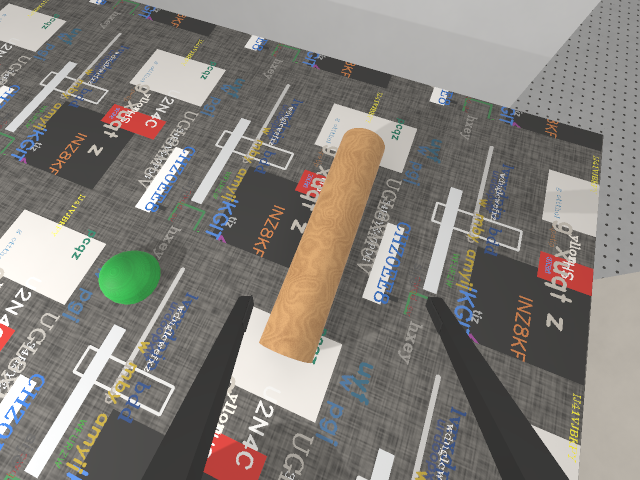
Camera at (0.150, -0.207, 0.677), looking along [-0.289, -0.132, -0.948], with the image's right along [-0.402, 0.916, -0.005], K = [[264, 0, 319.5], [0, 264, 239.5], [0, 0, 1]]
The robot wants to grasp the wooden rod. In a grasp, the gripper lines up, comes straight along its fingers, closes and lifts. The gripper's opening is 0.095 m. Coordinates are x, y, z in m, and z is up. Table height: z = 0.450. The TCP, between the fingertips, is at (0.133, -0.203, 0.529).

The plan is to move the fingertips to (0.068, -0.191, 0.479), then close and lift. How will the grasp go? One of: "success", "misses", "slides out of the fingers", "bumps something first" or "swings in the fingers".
bumps something first

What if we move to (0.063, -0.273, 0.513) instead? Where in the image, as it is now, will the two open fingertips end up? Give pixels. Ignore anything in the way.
(219, 172) and (351, 173)

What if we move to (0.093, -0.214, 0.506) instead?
(275, 242) and (415, 243)

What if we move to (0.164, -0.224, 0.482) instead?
(222, 336) and (359, 337)

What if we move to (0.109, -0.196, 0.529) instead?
(283, 266) and (450, 267)

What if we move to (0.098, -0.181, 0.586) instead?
(312, 222) and (568, 223)

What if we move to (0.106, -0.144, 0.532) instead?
(372, 298) and (549, 300)

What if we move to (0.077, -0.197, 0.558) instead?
(302, 196) and (492, 196)
